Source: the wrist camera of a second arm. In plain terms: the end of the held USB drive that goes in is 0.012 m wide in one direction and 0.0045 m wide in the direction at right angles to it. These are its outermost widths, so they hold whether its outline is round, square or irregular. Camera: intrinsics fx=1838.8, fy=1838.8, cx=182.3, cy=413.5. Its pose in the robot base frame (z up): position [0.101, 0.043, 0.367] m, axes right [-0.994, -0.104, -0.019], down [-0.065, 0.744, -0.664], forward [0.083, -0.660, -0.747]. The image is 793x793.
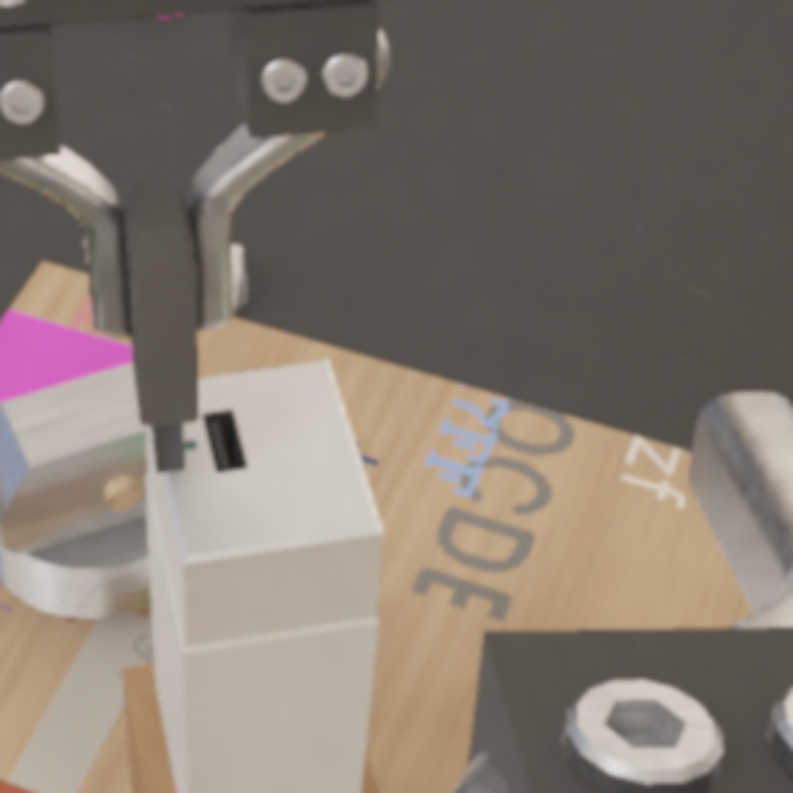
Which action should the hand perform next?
Twist the held USB drive 4° counterclockwise, as seen from its upper end. Shift the held USB drive 9.0 mm right and 2.0 mm away from the camera. Then push it straight in.

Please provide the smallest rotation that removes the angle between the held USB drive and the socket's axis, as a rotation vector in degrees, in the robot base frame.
[-2, 0, 0]

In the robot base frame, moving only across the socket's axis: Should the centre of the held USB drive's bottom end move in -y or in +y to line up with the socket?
-y

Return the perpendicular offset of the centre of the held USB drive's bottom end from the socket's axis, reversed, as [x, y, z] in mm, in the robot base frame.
[-8.7, -3.0, 0.0]

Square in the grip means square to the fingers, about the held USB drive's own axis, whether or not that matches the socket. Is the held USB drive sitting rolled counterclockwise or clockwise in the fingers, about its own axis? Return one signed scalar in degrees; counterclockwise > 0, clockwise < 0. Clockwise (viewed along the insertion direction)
0
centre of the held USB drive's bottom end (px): (167, 444)
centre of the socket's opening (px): (224, 440)
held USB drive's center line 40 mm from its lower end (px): (160, 250)
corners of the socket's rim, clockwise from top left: (201, 413), (233, 408), (249, 468), (216, 473)
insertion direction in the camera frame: [0.02, 0.66, 0.75]
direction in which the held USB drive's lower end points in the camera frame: [0.02, 0.69, 0.73]
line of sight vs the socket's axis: 41°
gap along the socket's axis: 1.7 mm
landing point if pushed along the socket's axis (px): (167, 451)
